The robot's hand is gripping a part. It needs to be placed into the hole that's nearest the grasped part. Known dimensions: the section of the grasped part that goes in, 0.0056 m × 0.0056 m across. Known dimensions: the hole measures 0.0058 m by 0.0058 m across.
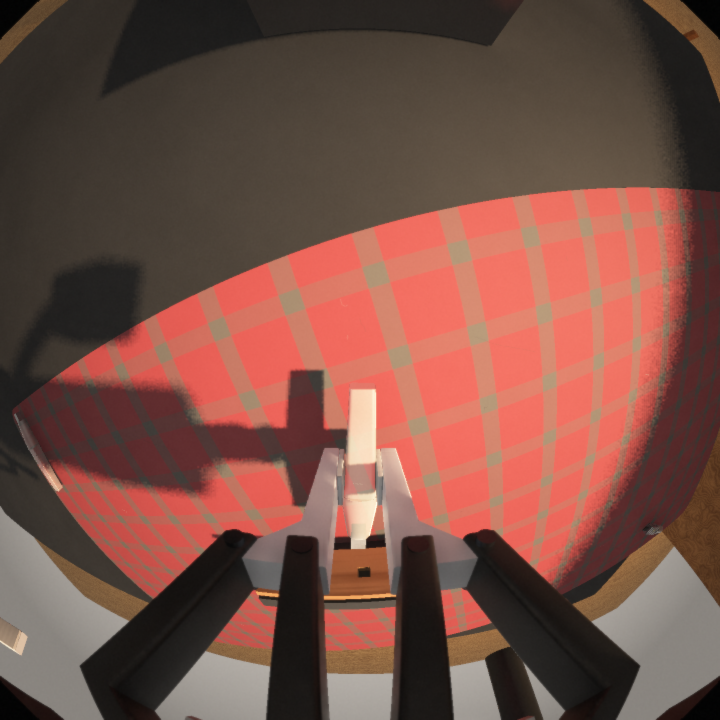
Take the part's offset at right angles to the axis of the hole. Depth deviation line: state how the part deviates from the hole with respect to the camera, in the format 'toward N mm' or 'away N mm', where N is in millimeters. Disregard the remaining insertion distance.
toward 2 mm
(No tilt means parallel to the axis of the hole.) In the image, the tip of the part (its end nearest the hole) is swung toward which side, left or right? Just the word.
left
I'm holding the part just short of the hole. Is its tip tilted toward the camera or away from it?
Toward the camera.
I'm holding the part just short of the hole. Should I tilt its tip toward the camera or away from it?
Away from the camera.
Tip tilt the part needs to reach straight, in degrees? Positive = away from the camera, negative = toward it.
+4°
